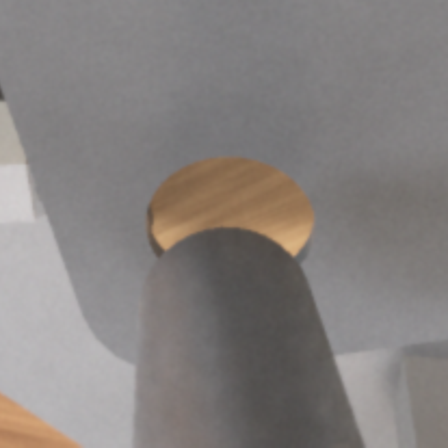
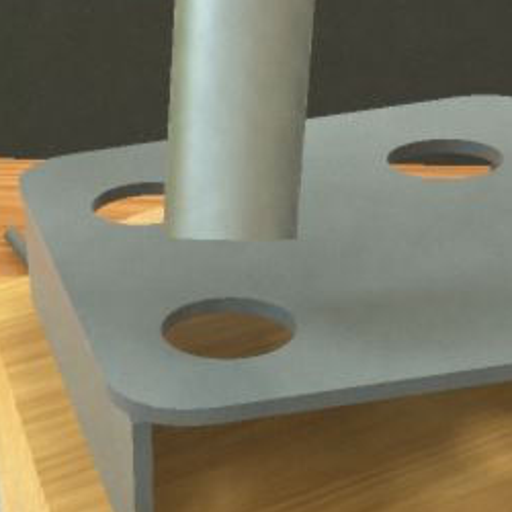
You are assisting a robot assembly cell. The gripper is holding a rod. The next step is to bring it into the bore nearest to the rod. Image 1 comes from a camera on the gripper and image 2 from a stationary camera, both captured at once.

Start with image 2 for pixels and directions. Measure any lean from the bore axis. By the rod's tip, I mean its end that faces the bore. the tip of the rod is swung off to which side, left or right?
left
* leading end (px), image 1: (226, 312)

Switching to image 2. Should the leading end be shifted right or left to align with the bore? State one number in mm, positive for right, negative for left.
0
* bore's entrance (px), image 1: (230, 226)
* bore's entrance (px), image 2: (228, 327)
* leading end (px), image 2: (228, 237)

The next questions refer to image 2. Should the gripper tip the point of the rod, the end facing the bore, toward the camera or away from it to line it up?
Away from it

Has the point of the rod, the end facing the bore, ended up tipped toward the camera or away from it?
Toward the camera
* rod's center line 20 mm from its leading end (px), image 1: (236, 387)
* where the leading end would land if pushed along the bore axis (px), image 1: (228, 226)
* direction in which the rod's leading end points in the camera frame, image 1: [-0.02, -0.07, 1.00]
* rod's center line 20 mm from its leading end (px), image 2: (237, 105)
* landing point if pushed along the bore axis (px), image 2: (226, 326)

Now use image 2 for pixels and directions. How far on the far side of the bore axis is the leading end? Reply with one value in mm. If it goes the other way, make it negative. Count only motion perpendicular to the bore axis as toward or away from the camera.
0

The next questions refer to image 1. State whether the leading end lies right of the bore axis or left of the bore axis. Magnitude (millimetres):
0 mm

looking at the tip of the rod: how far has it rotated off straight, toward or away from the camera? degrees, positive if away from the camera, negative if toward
+22°

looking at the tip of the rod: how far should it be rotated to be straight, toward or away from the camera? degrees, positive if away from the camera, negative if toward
-22°
